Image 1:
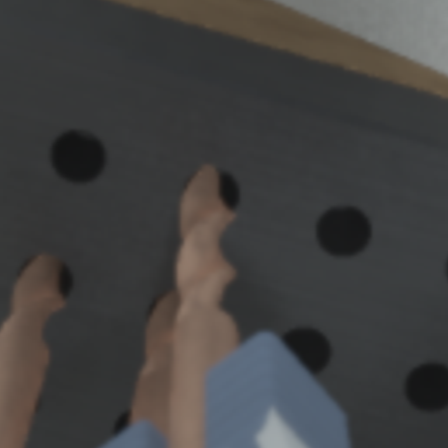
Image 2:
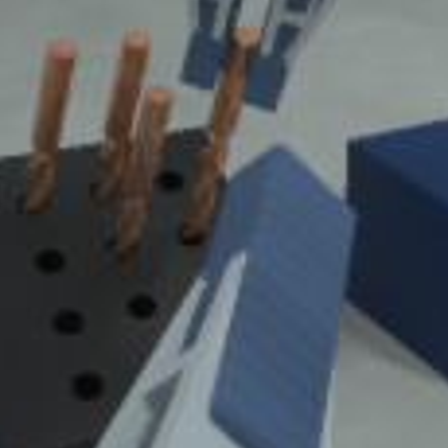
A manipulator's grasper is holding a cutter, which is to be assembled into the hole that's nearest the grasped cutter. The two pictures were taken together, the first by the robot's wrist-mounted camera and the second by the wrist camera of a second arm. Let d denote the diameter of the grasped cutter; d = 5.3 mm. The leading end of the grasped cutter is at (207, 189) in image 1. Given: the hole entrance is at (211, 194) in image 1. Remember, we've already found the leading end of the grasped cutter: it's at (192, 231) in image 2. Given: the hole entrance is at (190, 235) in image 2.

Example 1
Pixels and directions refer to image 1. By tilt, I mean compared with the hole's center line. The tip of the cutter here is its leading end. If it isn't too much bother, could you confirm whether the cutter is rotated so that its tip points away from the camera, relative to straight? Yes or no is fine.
No

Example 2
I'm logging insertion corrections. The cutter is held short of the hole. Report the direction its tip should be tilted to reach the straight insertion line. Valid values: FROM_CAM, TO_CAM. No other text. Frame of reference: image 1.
FROM_CAM

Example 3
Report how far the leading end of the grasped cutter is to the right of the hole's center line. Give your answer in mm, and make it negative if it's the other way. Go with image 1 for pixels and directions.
0

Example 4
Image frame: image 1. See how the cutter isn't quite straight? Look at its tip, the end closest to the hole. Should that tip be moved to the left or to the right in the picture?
Right

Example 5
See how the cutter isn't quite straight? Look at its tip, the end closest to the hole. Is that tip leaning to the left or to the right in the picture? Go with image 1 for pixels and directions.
Left
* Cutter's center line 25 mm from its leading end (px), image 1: (206, 294)
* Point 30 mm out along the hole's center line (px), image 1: (197, 312)
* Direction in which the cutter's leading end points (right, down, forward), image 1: [0.00, -0.38, 0.92]
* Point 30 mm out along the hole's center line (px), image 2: (218, 135)
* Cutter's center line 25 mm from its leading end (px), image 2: (213, 154)
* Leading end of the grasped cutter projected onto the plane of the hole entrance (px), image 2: (192, 232)
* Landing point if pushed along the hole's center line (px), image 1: (207, 188)
